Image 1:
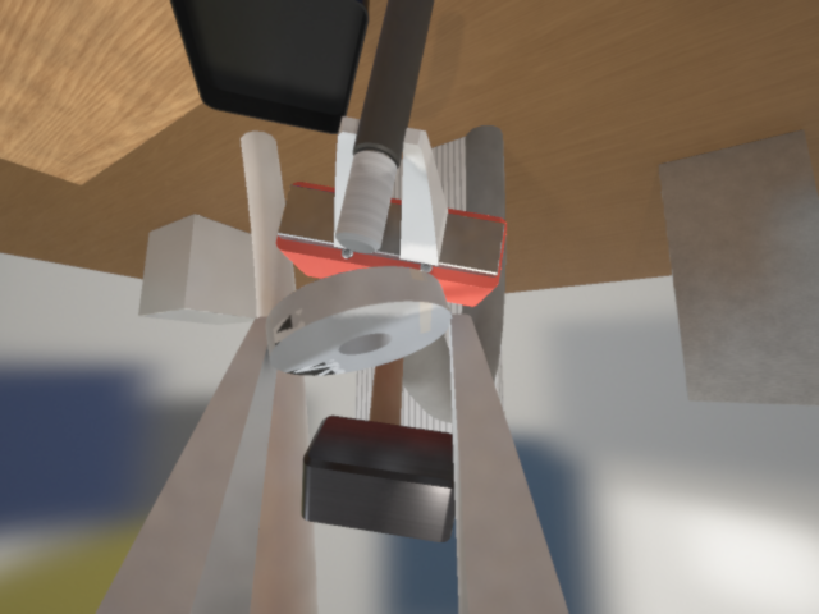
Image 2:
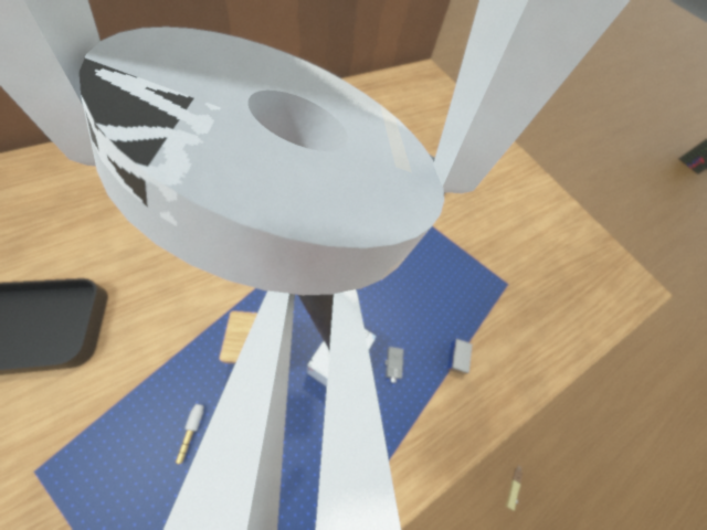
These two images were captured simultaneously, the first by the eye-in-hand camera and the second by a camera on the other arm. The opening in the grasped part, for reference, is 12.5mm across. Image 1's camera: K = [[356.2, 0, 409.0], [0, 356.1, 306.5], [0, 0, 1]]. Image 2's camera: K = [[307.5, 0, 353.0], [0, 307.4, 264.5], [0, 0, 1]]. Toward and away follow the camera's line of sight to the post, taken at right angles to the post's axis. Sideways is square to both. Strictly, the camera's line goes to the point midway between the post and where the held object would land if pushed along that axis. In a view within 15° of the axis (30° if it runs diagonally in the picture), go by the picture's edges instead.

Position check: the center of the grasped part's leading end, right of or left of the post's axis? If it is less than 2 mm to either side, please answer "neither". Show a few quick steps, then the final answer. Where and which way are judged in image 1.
Leading end at [358, 313], post at [356, 246]
Gap along the axis ≈ 15.1 mm
Pushed straight on, it lands at [371, 253]
Its miss has a component of 15.8 px right
Scale that way ≈ 4.23 px/mm
Offset = 15.8 / 4.23 = 3.7 mm
Answer: right
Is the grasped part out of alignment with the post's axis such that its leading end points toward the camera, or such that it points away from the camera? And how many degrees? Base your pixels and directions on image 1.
away, 20°
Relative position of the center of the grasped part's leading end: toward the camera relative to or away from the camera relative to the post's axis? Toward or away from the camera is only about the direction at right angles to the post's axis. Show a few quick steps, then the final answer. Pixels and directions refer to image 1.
Image 1: leading end at [358, 313], post at [356, 246]
Image 2: leading end at [285, 172], post at [290, 216]
Let g be the gap along the axis, d the offset away from image 1's camera, and s the offset to the right in image 1
s ≈ 3.7 mm
In image 1 it looks 15.2 mm out along the axis: 0.96 g + 0.29 d - 0.01 s = 15.2
In image 2 it looks 6.0 mm out along the axis: 0.62 g - 0.65 d - 0.43 s = 6.0
Solving: g = 15.1 mm, d = 2.7 mm
Answer: away
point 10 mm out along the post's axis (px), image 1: [347, 287]
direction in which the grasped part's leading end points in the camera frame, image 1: [-0.27, -0.88, 0.38]
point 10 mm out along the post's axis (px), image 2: [276, 179]
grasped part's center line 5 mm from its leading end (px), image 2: [294, 140]
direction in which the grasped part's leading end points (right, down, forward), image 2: [-0.40, 0.61, 0.69]
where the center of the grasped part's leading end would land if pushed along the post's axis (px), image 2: [305, 231]
